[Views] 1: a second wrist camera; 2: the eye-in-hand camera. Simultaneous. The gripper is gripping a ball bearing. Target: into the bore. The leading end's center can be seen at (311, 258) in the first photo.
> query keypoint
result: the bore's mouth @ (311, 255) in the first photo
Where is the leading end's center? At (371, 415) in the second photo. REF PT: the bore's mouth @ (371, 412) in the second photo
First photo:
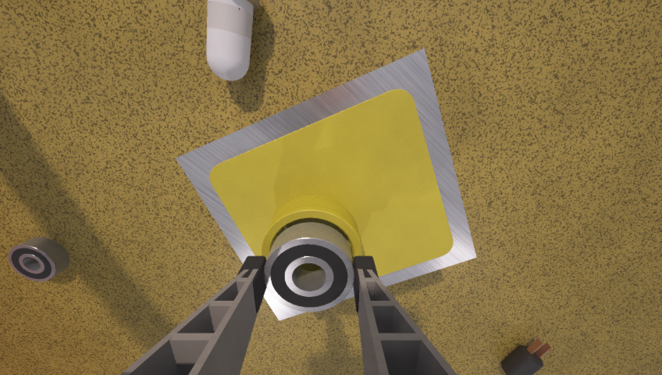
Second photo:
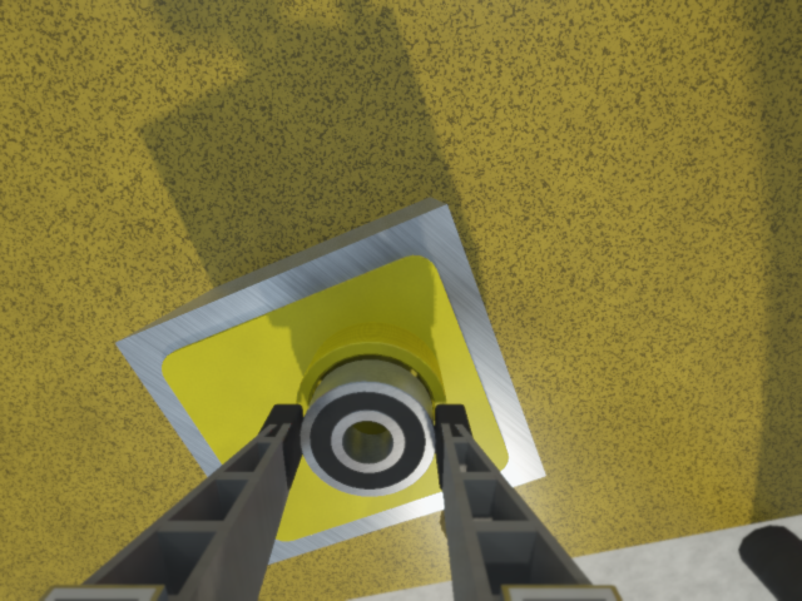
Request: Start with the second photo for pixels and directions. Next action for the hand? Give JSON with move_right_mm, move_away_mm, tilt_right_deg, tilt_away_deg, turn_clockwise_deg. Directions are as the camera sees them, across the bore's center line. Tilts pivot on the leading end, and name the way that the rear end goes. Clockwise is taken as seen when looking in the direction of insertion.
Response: {"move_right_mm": -0.2, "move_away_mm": 0.2, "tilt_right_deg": 1, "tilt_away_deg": 0, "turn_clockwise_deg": 0}
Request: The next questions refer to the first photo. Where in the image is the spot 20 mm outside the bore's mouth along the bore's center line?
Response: (308, 282)
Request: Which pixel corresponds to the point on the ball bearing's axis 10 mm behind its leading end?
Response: (309, 271)
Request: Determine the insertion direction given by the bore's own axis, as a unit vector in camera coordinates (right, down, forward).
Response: [0.00, -0.34, 0.94]
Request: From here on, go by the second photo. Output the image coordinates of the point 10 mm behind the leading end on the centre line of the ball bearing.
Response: (369, 433)
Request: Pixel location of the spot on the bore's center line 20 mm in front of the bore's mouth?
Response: (366, 451)
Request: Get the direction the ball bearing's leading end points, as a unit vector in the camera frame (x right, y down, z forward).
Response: [0.01, -0.30, 0.95]
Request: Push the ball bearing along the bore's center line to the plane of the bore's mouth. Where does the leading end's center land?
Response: (372, 411)
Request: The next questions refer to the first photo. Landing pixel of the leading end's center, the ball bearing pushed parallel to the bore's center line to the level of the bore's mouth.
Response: (311, 256)
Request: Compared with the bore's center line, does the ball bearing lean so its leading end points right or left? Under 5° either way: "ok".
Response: ok
